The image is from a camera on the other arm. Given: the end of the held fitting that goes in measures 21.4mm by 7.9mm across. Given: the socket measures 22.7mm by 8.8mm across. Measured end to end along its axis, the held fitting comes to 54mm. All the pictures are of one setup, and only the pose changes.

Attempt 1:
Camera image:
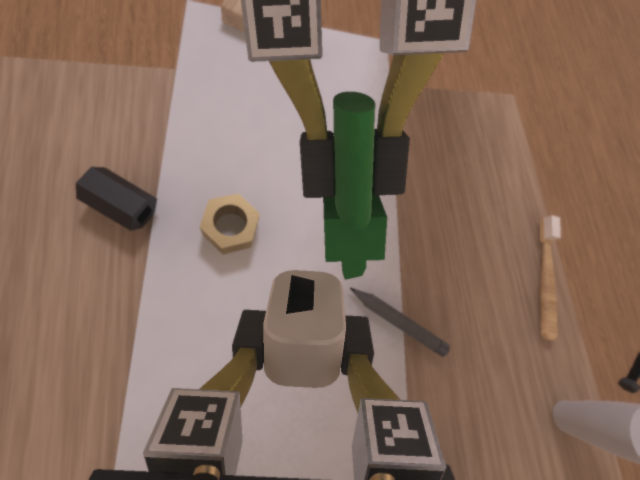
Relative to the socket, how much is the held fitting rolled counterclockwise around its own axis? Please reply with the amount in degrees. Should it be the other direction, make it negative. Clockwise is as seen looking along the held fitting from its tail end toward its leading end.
0.6
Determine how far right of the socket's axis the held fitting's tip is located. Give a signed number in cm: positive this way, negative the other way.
1.7
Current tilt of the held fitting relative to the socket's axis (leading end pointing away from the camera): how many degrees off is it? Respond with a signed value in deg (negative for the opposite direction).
3.3
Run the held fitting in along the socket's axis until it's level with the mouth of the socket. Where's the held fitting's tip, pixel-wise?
[349, 287]
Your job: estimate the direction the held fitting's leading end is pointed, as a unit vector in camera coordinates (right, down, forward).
[0.04, 0.86, 0.50]
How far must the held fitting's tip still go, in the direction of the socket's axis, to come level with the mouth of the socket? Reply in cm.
0.9 cm

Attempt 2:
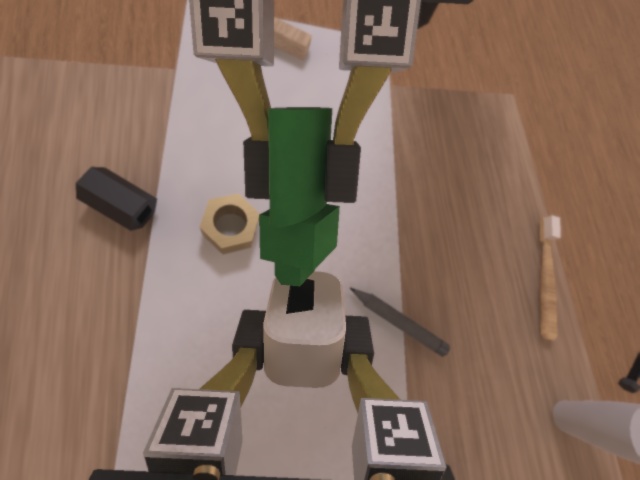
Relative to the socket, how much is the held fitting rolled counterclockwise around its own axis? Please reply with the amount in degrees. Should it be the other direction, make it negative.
-22.5
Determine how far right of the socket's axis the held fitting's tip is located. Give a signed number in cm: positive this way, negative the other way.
-0.1
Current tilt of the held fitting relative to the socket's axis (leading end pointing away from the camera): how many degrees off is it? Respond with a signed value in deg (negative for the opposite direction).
-4.8
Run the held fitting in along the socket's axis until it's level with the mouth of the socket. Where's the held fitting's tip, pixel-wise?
[299, 289]
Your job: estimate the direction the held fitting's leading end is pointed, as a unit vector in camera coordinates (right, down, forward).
[-0.05, 0.92, 0.39]
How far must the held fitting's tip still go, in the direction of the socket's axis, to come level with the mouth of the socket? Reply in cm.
0.5 cm

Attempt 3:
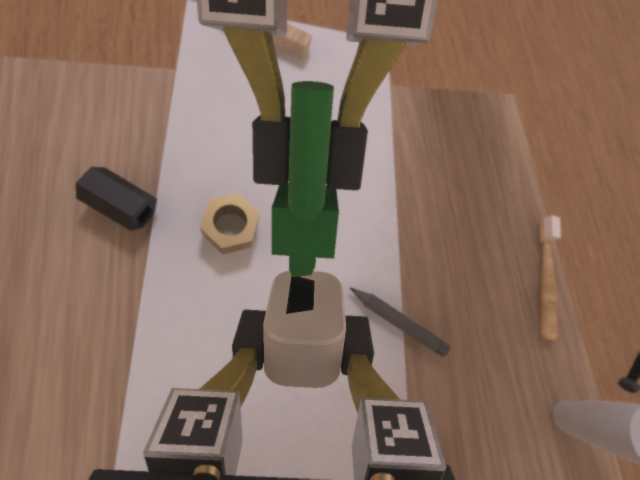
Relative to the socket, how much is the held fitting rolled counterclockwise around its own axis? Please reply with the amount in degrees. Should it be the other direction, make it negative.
0.0
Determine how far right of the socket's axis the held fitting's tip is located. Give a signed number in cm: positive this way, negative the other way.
0.0
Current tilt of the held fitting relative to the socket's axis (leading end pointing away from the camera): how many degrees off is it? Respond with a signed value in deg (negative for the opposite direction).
0.0
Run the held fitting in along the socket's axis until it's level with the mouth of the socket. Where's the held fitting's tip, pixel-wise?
[301, 293]
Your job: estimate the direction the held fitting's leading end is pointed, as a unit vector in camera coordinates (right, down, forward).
[-0.07, 0.88, 0.46]
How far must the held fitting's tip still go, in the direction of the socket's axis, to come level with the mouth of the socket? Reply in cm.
1.2 cm

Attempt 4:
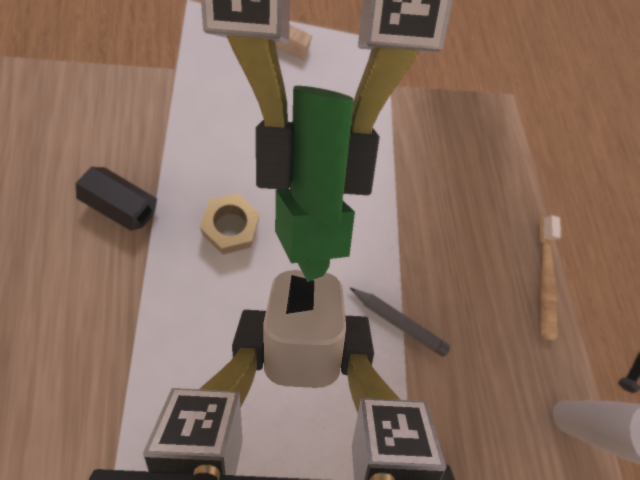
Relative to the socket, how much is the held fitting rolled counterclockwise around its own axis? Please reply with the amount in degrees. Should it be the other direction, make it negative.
19.4
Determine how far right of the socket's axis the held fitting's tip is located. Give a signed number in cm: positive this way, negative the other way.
0.2
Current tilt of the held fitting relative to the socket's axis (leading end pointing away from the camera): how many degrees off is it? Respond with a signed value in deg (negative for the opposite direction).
0.0
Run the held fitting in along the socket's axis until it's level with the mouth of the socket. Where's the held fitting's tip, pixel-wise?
[307, 292]
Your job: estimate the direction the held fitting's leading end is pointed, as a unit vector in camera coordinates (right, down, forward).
[-0.07, 0.88, 0.46]
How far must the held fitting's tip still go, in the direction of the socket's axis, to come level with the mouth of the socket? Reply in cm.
1.0 cm

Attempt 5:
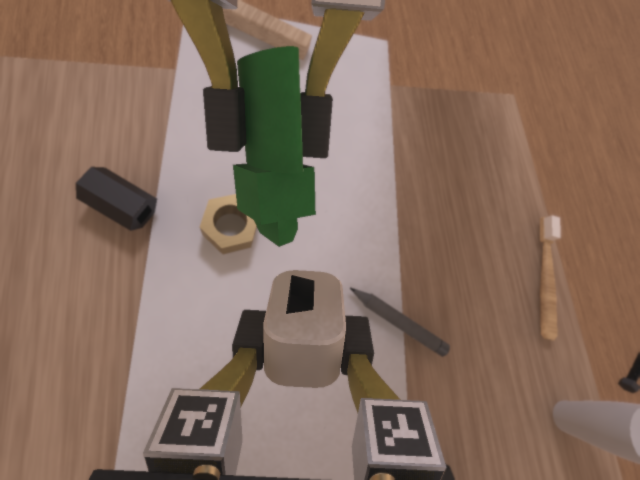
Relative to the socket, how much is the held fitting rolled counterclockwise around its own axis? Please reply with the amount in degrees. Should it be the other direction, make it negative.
31.1
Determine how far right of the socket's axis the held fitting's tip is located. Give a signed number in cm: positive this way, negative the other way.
-0.9
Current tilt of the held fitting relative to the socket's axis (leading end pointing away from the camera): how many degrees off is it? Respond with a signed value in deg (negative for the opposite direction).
-7.5
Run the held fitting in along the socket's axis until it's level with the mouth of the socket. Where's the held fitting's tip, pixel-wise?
[276, 282]
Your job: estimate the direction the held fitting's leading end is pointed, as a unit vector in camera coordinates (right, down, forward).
[0.02, 0.94, 0.35]
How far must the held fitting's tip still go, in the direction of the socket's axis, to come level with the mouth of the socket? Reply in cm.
1.8 cm

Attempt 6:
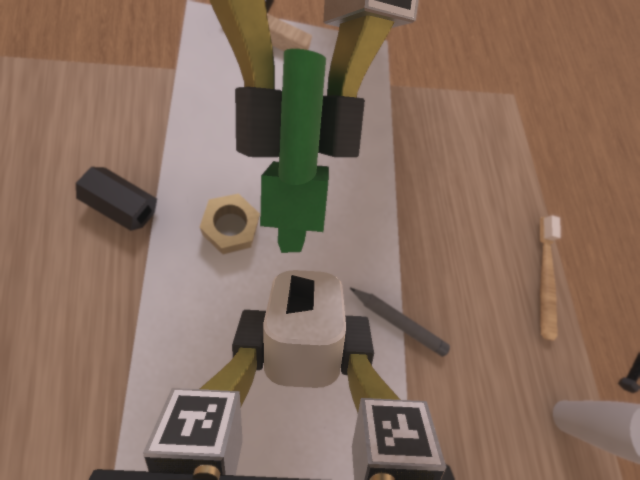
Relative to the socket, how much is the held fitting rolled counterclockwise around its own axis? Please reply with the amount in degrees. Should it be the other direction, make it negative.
-1.7
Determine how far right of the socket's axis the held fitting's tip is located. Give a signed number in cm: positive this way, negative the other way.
-0.3
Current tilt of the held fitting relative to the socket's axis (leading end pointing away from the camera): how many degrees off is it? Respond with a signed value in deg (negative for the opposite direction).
-4.3
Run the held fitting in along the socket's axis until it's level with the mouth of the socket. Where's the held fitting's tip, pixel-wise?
[291, 289]
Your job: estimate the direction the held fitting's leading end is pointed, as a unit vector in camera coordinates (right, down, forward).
[-0.09, 0.92, 0.39]
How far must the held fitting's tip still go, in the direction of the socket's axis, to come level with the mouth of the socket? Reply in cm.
1.8 cm
